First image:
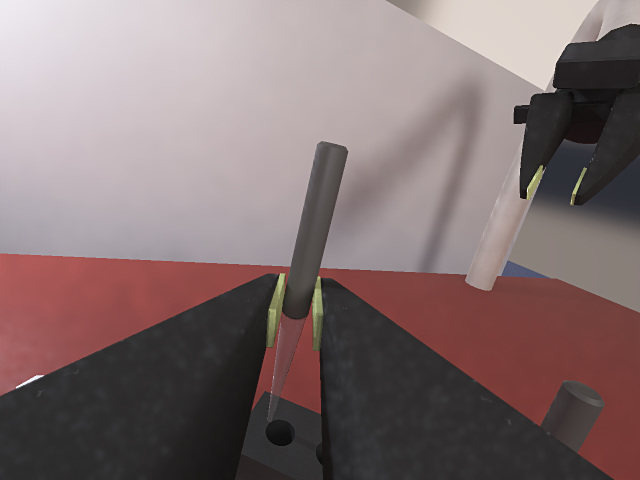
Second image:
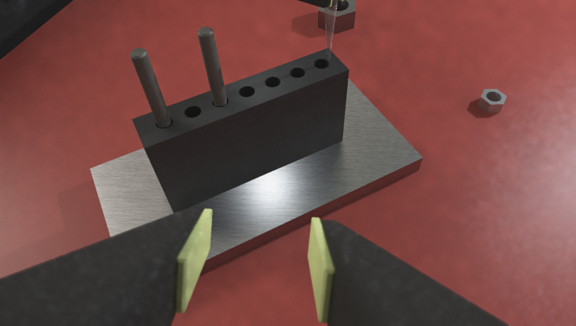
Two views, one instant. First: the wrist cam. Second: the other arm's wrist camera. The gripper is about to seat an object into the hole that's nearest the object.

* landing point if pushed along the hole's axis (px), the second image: (328, 62)
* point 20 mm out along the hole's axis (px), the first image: (292, 384)
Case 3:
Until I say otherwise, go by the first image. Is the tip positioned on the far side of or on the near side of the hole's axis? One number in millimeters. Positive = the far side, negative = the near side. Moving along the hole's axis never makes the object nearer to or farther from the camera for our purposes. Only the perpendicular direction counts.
1.7
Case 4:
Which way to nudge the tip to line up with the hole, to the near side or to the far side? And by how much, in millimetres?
near side, 1.7 mm
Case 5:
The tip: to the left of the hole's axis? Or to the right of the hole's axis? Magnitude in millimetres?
left, 4.6 mm
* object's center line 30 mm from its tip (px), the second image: (330, 20)
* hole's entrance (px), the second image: (321, 63)
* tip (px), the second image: (328, 59)
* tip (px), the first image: (269, 420)
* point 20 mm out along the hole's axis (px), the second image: (322, 38)
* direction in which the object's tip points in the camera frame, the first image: [-0.22, 0.94, 0.26]
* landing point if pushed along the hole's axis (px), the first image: (268, 425)
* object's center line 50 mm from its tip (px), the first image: (299, 290)
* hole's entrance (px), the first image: (280, 432)
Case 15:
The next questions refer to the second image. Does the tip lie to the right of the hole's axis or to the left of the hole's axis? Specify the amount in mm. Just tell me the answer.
right, 4.5 mm
